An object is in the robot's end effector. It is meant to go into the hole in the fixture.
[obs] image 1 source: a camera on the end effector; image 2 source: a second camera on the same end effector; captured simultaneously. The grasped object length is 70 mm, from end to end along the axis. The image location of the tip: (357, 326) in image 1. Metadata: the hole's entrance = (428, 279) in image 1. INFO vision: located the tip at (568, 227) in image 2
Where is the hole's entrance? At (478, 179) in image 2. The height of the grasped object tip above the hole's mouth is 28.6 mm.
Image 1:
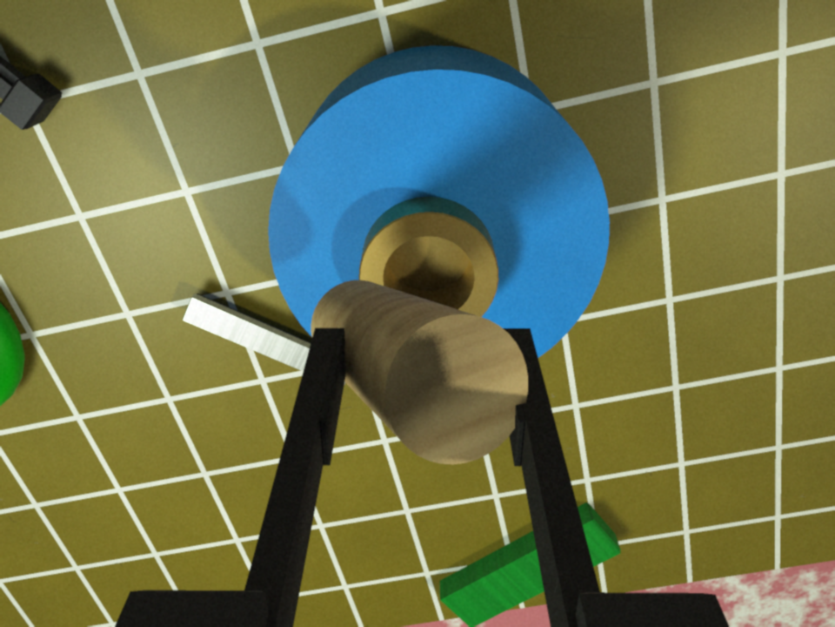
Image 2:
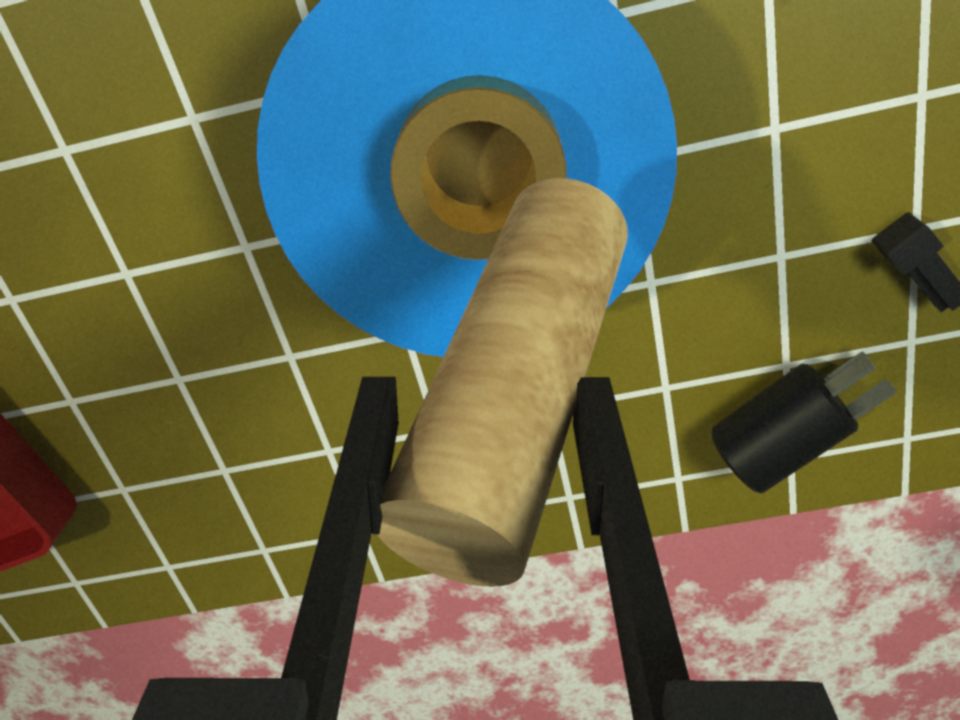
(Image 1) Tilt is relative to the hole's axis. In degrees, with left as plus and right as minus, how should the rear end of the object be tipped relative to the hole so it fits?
+16°
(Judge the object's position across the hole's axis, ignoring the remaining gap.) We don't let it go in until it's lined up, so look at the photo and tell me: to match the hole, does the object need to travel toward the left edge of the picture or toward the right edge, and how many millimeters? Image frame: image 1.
Toward the right edge, 17.7 mm
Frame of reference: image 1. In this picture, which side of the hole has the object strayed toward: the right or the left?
It has strayed toward the left.
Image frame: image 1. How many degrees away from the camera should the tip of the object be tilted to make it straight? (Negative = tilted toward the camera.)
-22°
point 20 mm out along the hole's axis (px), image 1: (429, 312)
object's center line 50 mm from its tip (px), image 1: (418, 364)
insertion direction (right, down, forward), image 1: [0.01, -0.47, 0.88]
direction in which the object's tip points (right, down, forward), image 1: [-0.30, -0.12, 0.95]
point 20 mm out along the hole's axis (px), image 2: (477, 209)
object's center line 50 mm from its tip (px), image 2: (489, 432)
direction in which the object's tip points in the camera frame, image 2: [0.31, -0.74, 0.60]
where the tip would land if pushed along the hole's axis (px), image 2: (557, 181)
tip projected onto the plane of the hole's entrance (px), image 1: (366, 277)
